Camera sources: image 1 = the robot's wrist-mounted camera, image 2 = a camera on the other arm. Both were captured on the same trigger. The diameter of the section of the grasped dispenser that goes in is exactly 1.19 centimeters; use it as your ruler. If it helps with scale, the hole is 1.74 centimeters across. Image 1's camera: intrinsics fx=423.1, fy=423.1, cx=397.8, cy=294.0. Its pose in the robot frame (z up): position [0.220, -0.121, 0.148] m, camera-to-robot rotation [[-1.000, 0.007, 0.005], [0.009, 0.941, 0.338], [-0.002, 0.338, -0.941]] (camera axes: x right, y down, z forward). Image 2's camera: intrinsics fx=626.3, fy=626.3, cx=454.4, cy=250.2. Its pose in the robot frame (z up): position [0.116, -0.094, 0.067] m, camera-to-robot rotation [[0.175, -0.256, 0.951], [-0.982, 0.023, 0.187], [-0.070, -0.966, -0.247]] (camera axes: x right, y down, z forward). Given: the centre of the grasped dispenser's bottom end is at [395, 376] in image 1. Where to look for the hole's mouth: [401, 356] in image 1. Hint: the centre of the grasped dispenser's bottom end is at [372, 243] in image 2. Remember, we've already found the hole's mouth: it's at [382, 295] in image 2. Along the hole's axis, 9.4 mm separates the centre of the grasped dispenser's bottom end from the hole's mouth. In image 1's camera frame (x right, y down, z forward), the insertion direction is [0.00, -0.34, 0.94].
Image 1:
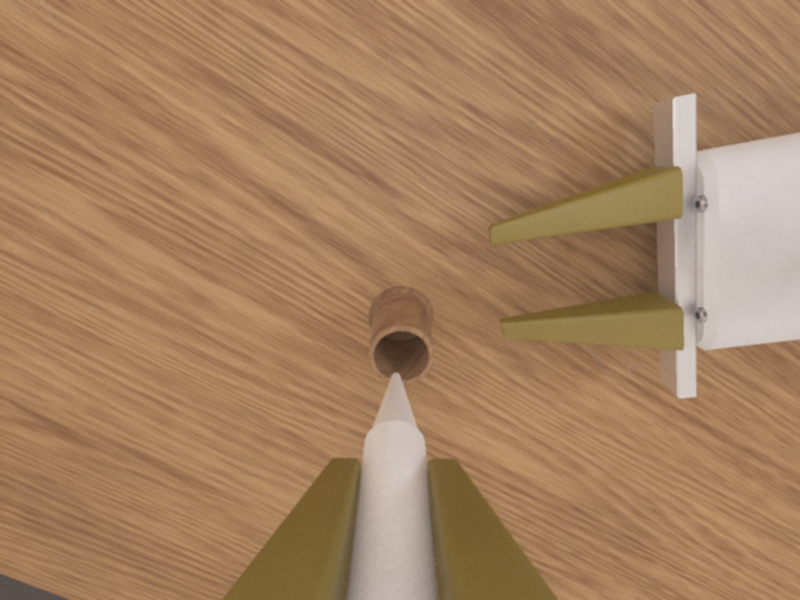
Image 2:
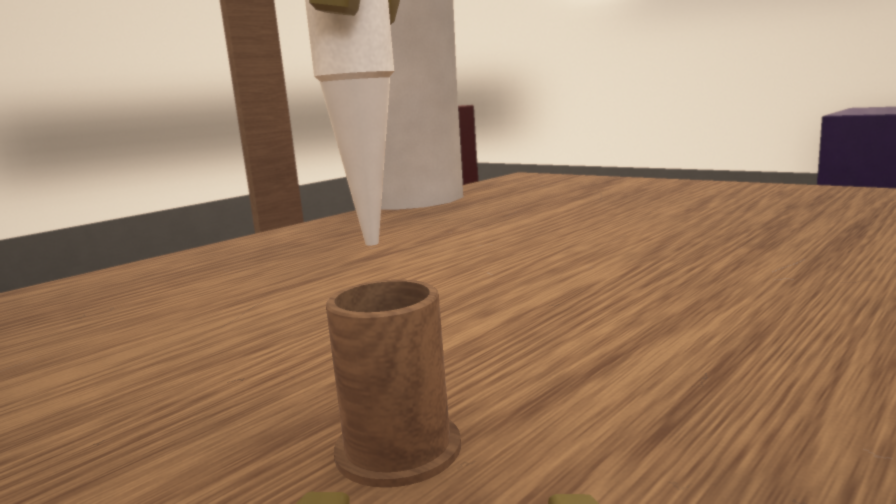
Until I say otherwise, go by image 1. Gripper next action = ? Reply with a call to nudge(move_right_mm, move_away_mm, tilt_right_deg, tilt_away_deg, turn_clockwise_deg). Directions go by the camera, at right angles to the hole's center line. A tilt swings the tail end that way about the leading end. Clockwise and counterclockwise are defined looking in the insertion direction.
nudge(1.6, -1.5, 0, 0, 0)
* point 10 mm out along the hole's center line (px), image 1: [401, 373]
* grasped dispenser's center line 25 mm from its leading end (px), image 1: [395, 432]
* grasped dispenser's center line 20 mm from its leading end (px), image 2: [360, 132]
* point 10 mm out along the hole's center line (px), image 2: [376, 242]
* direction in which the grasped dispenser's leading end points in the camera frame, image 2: [0.07, 0.97, 0.25]
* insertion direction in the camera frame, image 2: [0.07, 0.97, 0.25]
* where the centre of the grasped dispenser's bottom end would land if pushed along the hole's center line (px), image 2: [377, 292]
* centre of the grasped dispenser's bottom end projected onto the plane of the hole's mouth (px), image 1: [396, 360]
